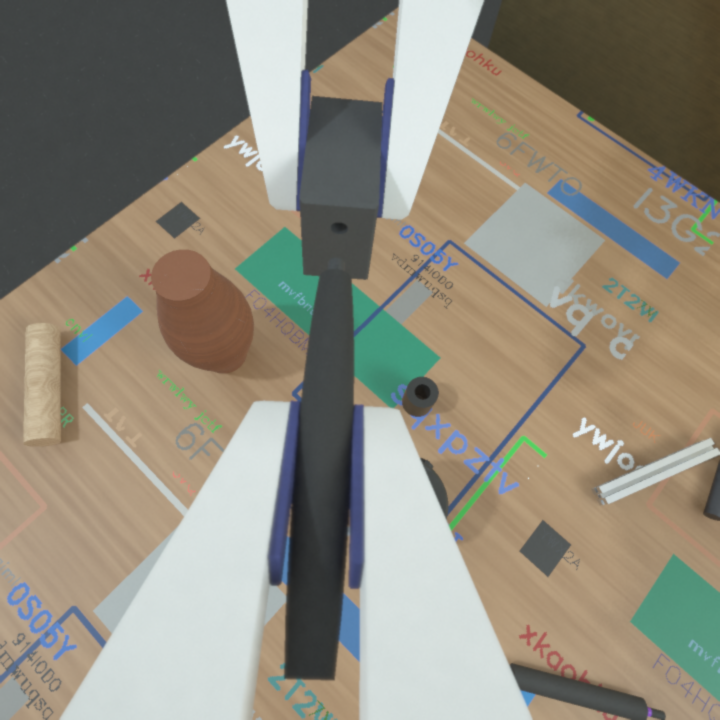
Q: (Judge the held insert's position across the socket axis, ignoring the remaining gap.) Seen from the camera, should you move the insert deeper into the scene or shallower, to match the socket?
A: Deeper

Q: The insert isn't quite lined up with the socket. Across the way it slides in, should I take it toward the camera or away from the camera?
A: away

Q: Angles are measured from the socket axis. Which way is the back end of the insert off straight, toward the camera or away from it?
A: Toward the camera, by 7°.
